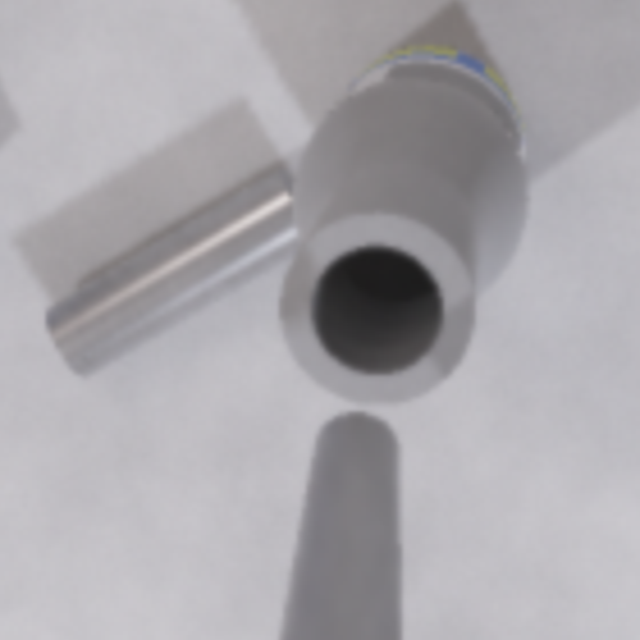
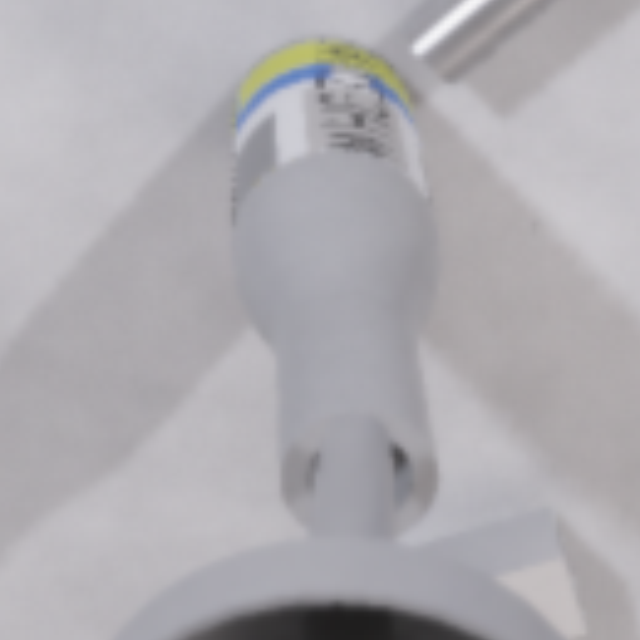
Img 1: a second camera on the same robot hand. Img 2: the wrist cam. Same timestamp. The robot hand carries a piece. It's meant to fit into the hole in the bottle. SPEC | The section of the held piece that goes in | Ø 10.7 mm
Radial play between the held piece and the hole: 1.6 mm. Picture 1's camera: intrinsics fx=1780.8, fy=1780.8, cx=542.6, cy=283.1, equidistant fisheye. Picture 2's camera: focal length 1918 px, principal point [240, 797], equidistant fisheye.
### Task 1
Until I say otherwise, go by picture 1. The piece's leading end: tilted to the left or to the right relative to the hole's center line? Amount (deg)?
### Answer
left, 4 deg

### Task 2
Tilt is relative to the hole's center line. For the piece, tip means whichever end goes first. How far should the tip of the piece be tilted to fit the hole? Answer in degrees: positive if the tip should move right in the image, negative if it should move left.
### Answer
+4°
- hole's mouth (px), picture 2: [359, 479]
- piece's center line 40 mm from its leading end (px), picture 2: [349, 591]
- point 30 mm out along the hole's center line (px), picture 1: [353, 388]
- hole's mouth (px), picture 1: [377, 310]
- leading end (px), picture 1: [356, 450]

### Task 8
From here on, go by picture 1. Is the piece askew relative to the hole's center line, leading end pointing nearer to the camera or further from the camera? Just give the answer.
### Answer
nearer

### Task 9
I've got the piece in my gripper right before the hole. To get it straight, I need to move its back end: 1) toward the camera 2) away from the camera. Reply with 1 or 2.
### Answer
1
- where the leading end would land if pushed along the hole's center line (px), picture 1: [365, 418]
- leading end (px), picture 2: [356, 444]
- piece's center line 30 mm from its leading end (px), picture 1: [343, 606]
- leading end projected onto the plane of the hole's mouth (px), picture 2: [351, 399]

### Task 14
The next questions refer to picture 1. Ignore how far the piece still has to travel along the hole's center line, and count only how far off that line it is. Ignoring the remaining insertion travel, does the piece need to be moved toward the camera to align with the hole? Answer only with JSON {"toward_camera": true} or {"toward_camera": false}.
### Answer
{"toward_camera": true}

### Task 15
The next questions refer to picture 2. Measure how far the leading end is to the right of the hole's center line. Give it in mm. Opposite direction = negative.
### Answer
0.0

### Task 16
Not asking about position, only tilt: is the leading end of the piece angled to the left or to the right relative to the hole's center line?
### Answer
right

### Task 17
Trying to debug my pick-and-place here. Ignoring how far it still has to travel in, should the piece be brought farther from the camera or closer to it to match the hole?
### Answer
Farther
